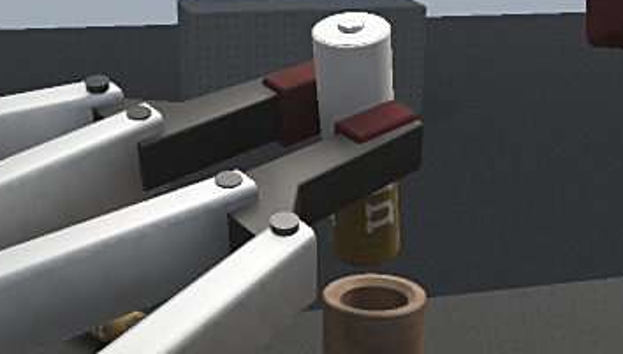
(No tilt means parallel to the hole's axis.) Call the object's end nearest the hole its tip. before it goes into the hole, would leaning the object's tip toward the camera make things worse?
no
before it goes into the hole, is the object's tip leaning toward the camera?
no
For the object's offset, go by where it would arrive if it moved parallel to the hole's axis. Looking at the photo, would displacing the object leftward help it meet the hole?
No
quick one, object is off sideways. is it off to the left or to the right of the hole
to the left
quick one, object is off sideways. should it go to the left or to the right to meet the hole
to the right
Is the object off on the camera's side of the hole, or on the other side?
the camera's side
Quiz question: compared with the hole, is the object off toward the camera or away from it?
Toward it
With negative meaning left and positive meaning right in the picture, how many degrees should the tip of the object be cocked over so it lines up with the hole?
-4°
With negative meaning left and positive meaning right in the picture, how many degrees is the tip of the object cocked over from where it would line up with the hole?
4°
